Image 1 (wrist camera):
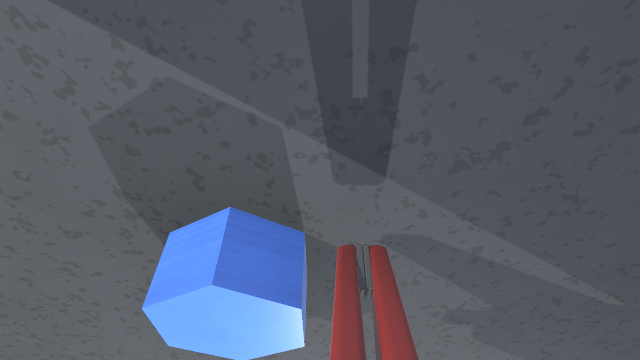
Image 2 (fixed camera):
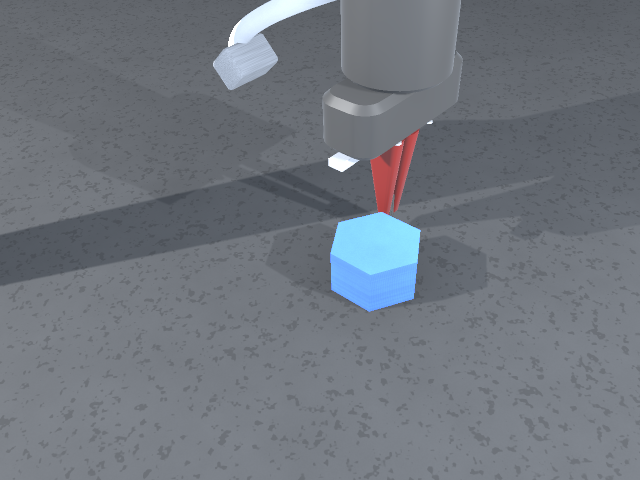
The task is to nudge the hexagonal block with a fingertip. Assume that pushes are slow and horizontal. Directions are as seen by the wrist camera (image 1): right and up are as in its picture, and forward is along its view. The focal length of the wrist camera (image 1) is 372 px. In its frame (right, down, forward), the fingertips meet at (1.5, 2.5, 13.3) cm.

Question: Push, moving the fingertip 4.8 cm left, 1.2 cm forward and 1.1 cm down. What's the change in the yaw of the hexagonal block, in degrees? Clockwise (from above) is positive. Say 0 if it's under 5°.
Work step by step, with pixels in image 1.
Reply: The push goes from (361, 248) to (234, 272).
In image 1, it goes mostly left.
The center of mass is at (236, 289). Projected to the push's height, it's at (237, 283).
The push's line passes above the center of mass.
Pushing left, above the center of mass, turns it counterclockwise.
Answer: -20

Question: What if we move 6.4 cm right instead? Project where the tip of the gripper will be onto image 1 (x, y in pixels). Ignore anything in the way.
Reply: (541, 248)
